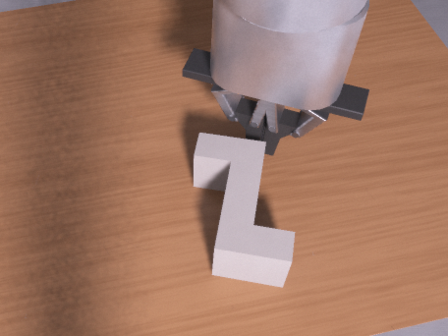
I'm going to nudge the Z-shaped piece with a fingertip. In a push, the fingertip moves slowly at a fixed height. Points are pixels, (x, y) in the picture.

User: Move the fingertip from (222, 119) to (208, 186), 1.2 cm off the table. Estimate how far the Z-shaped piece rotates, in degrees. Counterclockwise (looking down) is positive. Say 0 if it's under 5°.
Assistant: 7
